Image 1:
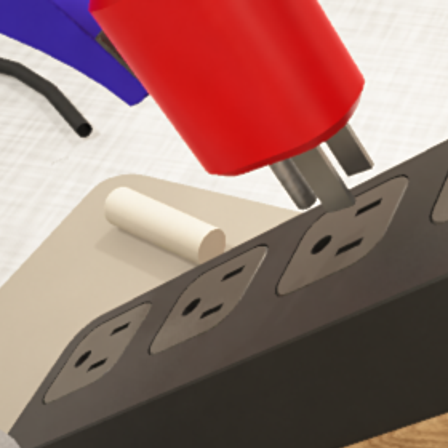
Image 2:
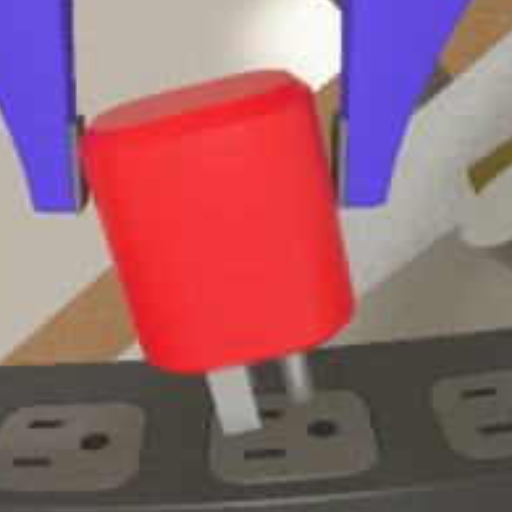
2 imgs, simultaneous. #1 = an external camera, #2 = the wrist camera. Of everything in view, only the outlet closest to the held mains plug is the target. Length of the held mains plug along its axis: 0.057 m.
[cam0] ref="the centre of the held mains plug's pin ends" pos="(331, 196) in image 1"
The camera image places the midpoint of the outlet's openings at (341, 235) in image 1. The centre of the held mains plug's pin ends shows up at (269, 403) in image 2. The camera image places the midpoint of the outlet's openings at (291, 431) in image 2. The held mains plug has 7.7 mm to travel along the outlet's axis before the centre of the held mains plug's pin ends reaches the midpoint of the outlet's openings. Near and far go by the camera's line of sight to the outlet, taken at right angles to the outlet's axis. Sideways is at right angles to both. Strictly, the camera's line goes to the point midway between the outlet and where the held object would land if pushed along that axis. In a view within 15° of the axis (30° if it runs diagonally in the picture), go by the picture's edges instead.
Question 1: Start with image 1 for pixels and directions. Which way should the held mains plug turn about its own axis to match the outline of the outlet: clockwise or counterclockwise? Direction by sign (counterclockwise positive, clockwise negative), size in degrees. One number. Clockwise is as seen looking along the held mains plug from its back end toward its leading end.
-2
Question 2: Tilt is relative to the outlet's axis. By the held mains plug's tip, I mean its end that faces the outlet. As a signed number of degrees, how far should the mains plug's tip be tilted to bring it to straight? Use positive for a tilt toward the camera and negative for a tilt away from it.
+4°
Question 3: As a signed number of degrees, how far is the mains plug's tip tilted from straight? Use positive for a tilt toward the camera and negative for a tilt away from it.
-4°
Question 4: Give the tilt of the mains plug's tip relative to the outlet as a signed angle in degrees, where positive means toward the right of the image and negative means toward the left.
-8°
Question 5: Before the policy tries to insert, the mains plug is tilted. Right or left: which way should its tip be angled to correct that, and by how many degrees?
Right, 8 degrees
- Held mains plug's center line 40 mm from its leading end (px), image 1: (218, 25)
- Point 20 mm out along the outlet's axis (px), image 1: (276, 163)
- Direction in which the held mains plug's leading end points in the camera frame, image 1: [0.46, 0.70, 0.54]
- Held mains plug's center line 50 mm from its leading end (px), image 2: (200, 138)
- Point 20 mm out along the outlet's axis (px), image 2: (285, 338)
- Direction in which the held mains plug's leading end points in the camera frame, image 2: [0.24, 0.92, 0.32]
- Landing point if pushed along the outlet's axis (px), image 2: (272, 438)
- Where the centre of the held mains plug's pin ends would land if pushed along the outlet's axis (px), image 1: (356, 223)
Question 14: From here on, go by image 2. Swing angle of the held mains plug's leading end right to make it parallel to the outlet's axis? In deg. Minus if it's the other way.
-9
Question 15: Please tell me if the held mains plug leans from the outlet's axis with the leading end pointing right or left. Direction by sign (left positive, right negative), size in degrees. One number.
-9
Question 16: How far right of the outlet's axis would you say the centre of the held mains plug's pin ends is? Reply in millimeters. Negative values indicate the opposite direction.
-4
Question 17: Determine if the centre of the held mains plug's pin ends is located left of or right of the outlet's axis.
Left
